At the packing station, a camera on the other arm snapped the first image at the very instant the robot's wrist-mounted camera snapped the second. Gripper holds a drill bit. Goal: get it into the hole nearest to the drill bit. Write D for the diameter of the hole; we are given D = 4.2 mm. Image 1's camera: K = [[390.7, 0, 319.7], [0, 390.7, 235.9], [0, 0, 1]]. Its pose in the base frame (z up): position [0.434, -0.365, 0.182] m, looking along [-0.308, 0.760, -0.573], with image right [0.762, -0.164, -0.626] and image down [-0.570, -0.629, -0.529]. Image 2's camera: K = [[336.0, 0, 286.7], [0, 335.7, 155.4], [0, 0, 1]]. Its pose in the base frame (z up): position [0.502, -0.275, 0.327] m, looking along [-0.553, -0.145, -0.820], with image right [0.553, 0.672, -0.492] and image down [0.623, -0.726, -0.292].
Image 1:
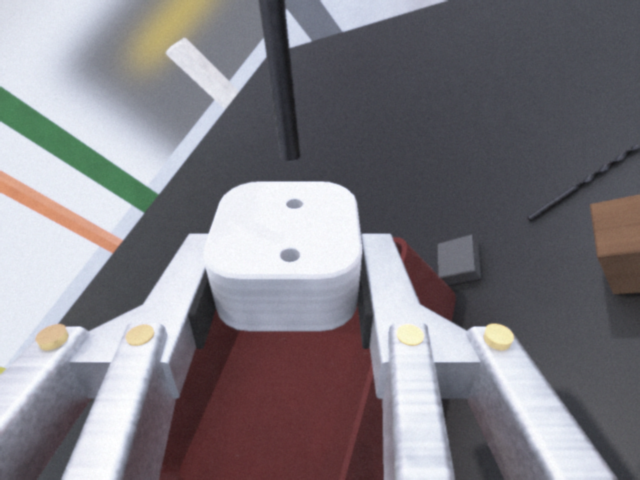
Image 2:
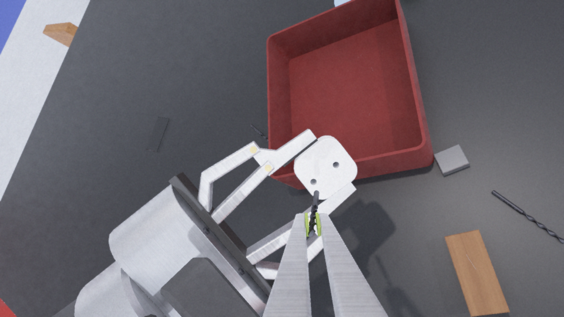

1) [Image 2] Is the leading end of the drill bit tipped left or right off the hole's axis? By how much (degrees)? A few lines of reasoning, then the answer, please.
Leading end at [316, 192]
50 mm back along its center line: [312, 225]
If it were straight, that would be at [323, 225]
The difference has a component of 10.9 px left
At about 2.36 px/mm, that's 10.9 / 2.36 = 4.6 mm
Its rear end leans asin(4.6 / 50) = 5° that way, so its leading end points right
Final answer: right, 5°
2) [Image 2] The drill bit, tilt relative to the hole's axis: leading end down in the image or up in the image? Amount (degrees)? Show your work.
Leading end at [316, 192]
50 mm back along its center line: [312, 225]
If it were straight, that would be at [323, 225]
The difference has a component of 0.8 px down in the image
At about 2.24 px/mm, that's 0.8 / 2.24 = 0.4 mm
Its rear end leans asin(0.4 / 50) = 0° that way
Final answer: 0°
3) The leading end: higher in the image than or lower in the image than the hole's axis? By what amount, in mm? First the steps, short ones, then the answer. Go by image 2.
Leading end at [316, 192], hole at [313, 182]
Gap along the axis ≈ 21.5 mm
Pushed straight in, it lands at [314, 183]
Its miss has a component of 1.3 px down in the image
Scale that way ≈ 1.53 px/mm
Offset = 1.3 / 1.53 = 0.8 mm
Final answer: lower, 0.8 mm
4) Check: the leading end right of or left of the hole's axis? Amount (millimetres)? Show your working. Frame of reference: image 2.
Leading end at [316, 192], hole at [313, 182]
Gap along the axis ≈ 21.5 mm
Pushed straight in, it lands at [314, 183]
Its miss has a component of 1.2 px right
Scale that way ≈ 1.58 px/mm
Offset = 1.2 / 1.58 = 0.8 mm
Final answer: right, 0.8 mm
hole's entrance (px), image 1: [290, 254]
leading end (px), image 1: [290, 157]
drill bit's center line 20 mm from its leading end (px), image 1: [274, 24]
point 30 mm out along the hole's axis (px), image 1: [280, 106]
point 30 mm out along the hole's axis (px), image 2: [316, 195]
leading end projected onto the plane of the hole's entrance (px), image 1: [295, 254]
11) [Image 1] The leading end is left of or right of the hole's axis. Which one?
right
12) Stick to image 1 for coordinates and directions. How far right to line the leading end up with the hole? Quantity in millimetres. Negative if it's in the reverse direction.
-1.1
